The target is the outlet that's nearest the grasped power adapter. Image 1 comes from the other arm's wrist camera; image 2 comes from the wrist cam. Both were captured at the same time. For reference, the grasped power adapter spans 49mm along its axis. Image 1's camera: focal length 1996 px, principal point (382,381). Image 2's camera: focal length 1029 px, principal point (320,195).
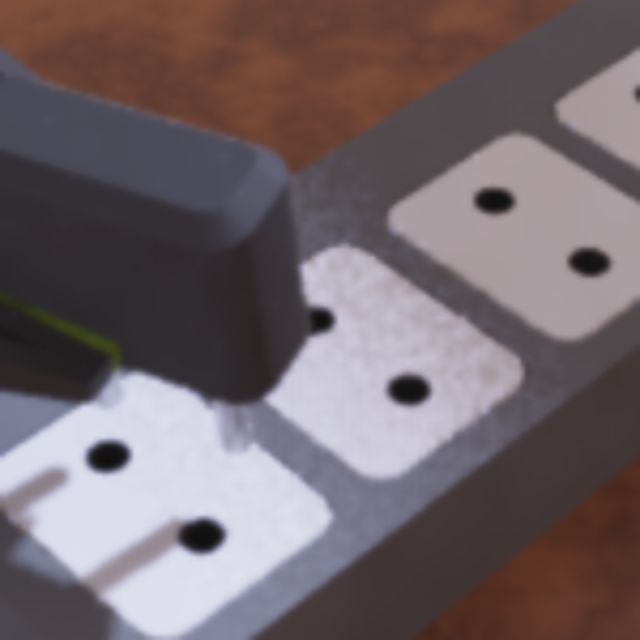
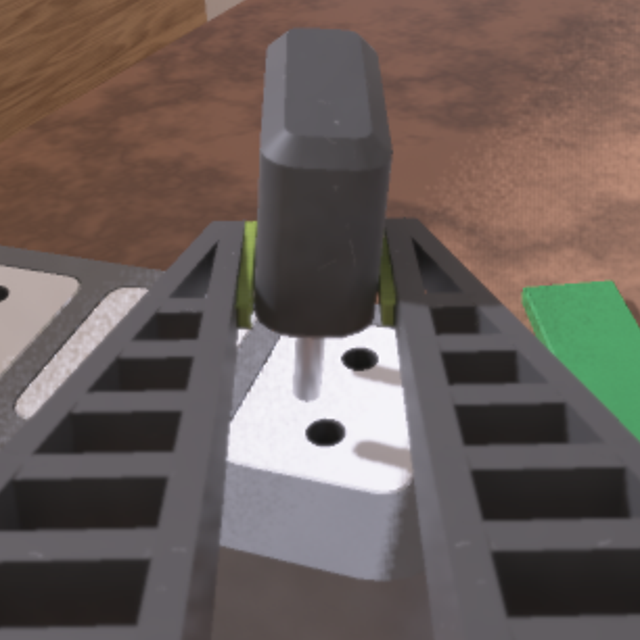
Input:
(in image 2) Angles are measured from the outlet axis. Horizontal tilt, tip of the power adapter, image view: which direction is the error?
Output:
Left
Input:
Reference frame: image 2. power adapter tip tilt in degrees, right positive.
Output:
-6
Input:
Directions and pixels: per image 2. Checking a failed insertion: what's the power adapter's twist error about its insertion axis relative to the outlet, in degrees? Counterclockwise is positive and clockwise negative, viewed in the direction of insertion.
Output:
19°
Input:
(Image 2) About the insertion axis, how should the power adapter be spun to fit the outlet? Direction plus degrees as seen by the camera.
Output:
CW 19°
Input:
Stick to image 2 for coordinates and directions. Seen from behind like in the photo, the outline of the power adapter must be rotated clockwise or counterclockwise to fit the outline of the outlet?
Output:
clockwise
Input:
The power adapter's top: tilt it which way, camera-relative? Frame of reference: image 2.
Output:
Away from the camera.
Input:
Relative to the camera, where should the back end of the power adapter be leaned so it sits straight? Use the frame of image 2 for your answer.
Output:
Away from the camera
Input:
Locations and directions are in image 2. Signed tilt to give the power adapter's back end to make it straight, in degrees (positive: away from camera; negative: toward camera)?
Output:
+2°
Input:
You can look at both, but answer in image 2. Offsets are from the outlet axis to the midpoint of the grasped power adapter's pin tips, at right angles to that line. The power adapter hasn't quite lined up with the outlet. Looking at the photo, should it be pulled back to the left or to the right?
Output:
It should be pulled back to the right.
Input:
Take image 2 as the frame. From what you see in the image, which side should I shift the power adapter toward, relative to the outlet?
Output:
The right
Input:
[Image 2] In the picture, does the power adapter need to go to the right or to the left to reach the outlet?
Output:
It needs to go to the right.
